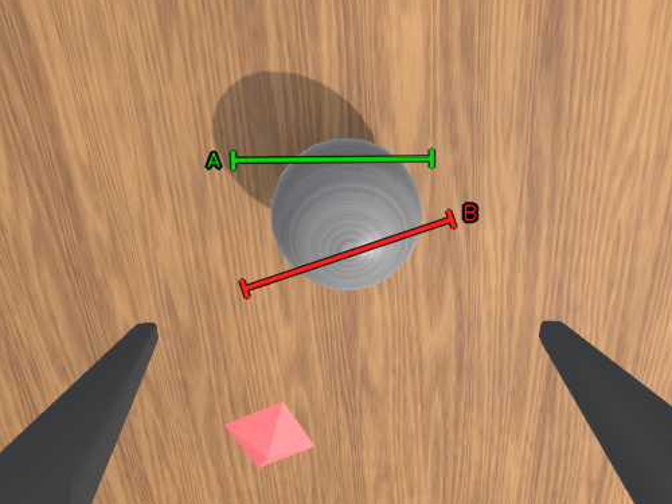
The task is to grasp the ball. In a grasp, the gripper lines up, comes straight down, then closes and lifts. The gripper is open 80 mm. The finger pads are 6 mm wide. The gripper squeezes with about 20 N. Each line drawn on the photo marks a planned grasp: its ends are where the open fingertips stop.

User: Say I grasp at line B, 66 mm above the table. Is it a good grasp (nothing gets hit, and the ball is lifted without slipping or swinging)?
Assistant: No.
